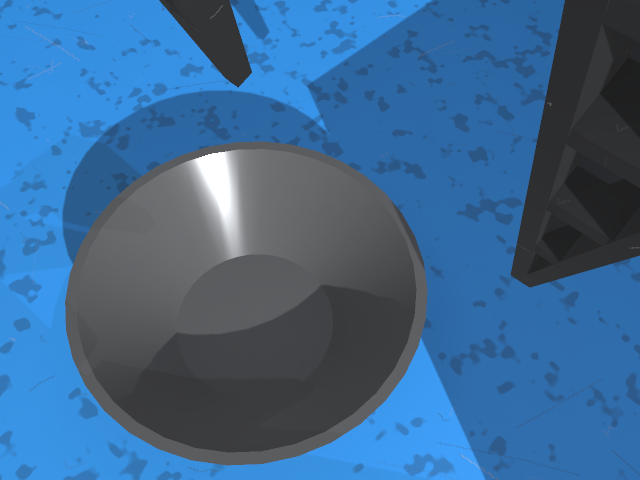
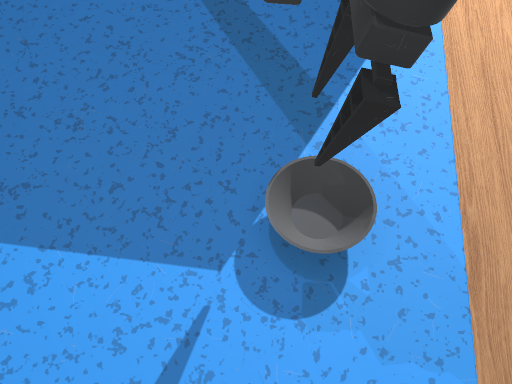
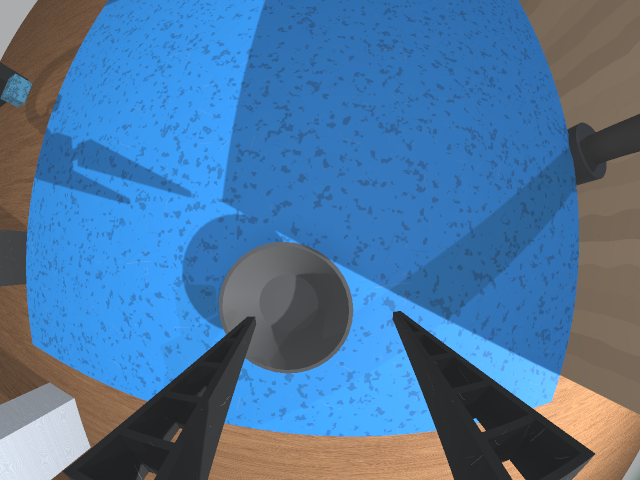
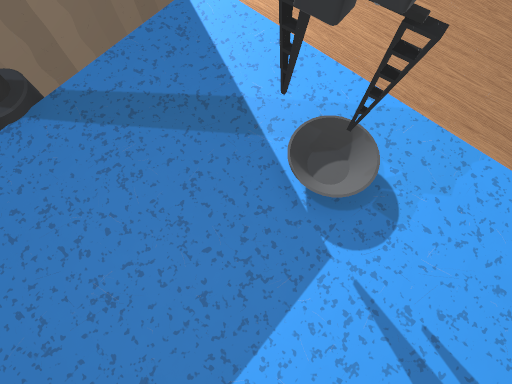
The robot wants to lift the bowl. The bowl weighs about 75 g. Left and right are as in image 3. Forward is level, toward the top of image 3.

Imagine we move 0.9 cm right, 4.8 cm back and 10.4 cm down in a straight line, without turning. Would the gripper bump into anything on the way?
Yes.
